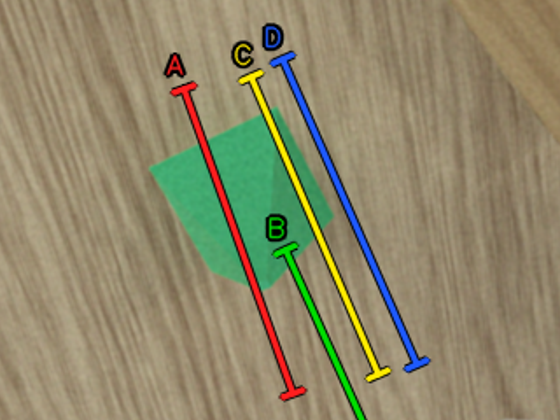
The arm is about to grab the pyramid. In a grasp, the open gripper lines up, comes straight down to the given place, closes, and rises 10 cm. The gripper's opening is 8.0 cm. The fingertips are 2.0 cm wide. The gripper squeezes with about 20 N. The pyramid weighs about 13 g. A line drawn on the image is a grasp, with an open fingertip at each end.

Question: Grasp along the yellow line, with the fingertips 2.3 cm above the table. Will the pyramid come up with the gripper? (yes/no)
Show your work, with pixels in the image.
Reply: Open fingertips: (251, 76) and (378, 374)
Way in: clear.
The fingers overlap it by 1.0 cm from their tips.
Width at the pads: 1.4 cm
Once gripped, the pads press on it about 20° from head-on.
Weight: about 13 g
Center of mass: (247, 214), 0.5 cm horizontally from the middle of where it's gripped
The pads can hold that.
Answer: yes
